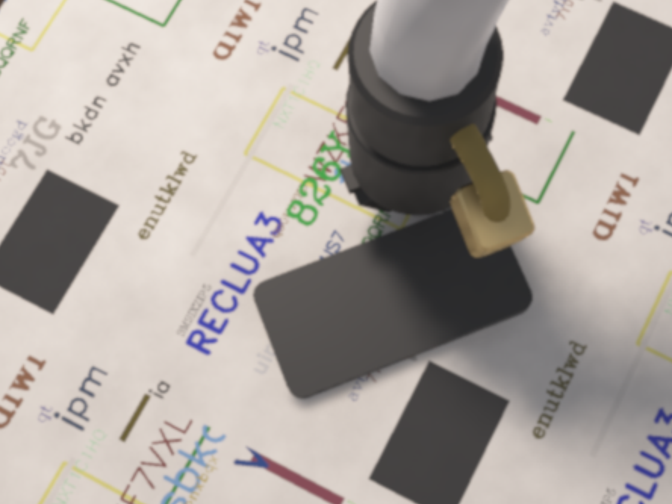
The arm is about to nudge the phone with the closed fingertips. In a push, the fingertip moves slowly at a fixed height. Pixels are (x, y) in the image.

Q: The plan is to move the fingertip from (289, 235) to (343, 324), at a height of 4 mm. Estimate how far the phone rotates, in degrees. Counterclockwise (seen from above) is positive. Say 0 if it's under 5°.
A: 27

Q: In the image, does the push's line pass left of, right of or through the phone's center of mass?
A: Left of it

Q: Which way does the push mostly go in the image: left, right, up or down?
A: down
